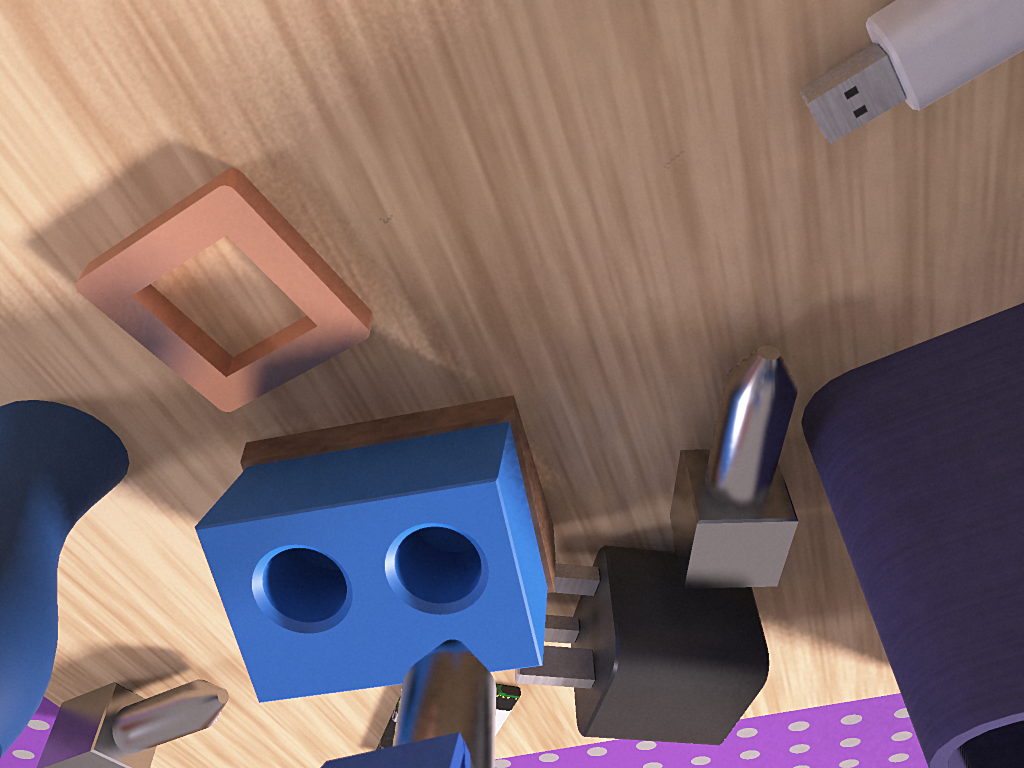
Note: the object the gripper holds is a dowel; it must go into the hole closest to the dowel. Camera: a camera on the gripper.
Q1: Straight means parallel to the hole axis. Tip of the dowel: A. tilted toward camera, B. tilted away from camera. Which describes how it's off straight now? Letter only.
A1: A

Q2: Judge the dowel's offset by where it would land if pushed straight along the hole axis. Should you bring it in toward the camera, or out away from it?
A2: Out away from it

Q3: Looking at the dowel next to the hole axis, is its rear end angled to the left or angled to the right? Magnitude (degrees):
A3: 5° right

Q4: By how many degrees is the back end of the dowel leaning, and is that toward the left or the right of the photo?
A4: 5°, toward the right.
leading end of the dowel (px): (452, 649)
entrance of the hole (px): (436, 569)
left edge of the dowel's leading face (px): (439, 647)
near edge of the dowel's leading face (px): (455, 639)

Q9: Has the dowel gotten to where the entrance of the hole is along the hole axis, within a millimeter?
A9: no
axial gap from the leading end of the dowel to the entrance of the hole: 25.0 mm
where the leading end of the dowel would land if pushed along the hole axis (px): (472, 564)
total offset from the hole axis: 6.6 mm
